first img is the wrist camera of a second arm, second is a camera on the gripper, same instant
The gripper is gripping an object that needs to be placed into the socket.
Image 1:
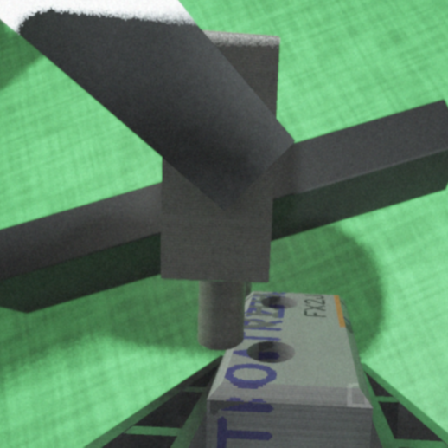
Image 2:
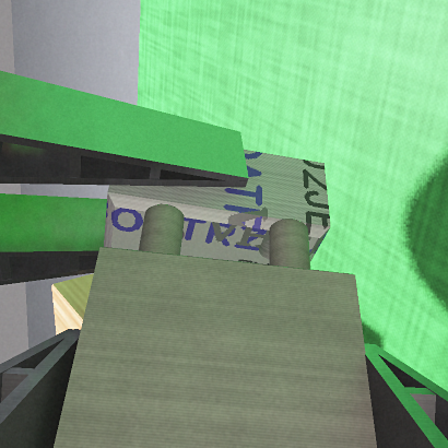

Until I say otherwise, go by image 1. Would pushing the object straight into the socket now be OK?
No. Twist the object 4° clockwise, as seen from its rear end. Move the object 11 mm right. Then guide it straight in.

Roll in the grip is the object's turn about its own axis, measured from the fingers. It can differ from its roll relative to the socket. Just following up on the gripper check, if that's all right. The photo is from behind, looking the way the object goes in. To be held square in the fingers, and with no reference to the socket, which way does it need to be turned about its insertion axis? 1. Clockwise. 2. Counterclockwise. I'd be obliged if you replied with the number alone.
2

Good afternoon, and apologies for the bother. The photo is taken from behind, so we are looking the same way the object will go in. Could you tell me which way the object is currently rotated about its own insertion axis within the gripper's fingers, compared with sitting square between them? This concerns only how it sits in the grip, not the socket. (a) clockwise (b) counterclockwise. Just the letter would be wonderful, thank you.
a

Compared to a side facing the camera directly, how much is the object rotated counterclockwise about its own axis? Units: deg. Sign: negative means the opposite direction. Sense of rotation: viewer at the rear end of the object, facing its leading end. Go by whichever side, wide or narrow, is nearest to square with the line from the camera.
-5

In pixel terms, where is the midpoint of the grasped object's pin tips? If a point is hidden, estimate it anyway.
[228, 314]

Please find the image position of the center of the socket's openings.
[275, 323]

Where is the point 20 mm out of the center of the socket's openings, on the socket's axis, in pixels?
[279, 237]

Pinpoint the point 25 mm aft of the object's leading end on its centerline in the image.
[231, 204]

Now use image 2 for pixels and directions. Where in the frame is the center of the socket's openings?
[222, 241]

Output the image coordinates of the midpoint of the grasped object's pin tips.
[227, 221]

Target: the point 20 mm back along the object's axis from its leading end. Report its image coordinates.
[222, 302]

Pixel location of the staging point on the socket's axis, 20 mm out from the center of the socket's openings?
[217, 318]

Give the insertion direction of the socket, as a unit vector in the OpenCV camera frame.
[0.04, -0.73, 0.68]

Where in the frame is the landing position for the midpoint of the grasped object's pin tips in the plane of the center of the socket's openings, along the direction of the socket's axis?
[227, 215]

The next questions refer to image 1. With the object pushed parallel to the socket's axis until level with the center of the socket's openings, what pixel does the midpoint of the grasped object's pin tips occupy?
[227, 322]
